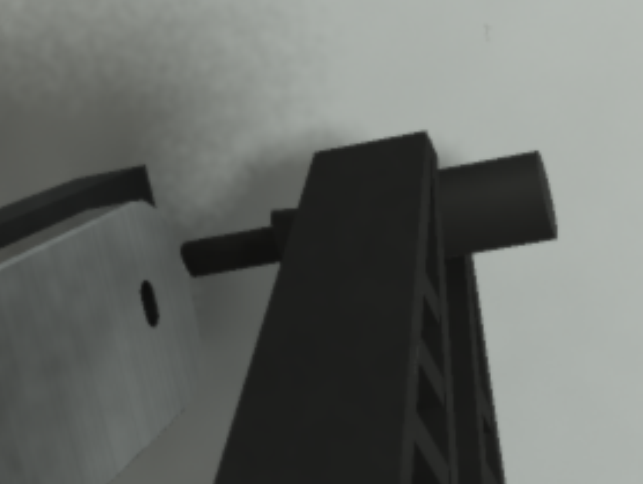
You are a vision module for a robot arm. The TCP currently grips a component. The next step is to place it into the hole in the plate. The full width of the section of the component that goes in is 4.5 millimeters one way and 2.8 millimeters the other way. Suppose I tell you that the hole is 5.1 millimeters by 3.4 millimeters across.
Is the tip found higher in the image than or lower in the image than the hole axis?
Higher
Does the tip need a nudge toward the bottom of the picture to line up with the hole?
Yes
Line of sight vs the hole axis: 65.3°
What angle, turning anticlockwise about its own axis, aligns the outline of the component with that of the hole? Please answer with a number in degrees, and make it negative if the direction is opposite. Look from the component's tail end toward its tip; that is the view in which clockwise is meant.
-28.7
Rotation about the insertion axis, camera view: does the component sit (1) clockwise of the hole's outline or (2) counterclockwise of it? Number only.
2
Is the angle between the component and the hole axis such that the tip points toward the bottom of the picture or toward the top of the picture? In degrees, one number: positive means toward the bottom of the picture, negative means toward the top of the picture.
0.0
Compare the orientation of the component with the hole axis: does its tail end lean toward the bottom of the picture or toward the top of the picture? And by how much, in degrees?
0.0°
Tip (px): (188, 259)
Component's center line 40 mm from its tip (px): (539, 196)
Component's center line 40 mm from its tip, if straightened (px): (539, 196)
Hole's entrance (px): (149, 303)
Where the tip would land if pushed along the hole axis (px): (150, 266)
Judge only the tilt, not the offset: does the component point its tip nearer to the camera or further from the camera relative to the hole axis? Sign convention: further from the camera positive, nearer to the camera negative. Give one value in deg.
0.0
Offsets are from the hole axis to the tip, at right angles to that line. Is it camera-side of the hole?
No.
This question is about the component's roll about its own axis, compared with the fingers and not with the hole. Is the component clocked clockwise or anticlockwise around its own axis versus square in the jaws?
Clockwise
